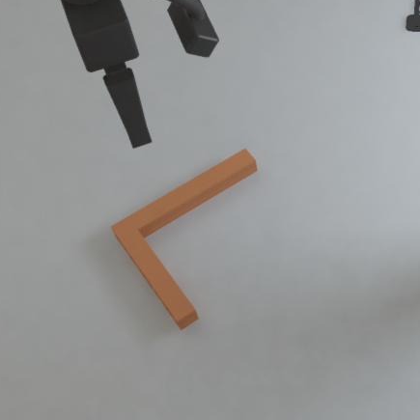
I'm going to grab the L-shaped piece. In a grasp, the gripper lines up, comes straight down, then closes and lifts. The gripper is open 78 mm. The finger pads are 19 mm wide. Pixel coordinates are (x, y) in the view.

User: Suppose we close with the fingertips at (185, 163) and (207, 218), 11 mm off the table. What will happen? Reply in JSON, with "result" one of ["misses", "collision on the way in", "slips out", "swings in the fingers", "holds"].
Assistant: {"result": "holds"}
